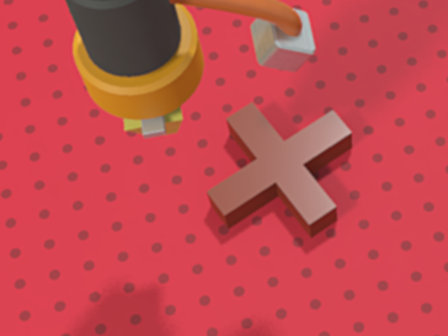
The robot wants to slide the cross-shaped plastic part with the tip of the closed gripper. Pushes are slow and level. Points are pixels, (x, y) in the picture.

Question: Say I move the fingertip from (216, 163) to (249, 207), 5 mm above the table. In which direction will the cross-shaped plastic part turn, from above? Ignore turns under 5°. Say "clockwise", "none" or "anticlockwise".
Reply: anticlockwise
